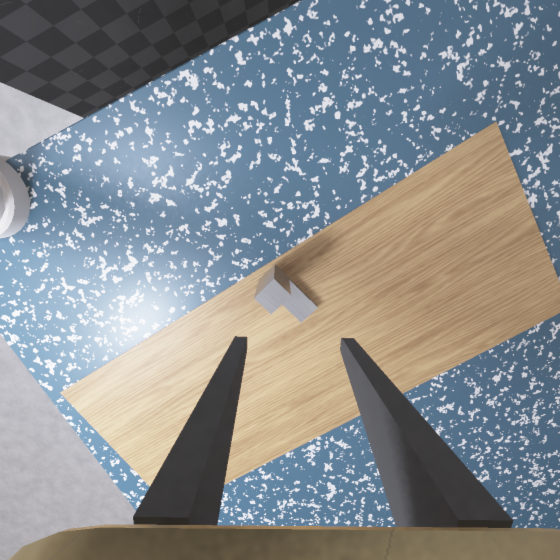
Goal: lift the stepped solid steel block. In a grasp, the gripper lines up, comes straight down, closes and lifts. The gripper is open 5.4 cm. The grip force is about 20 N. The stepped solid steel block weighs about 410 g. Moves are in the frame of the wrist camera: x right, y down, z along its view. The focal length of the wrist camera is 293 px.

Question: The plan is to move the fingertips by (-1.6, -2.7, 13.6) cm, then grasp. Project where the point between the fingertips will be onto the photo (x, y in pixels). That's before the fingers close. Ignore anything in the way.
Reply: (272, 289)

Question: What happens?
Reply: It's held firmly, and lifts cleanly.
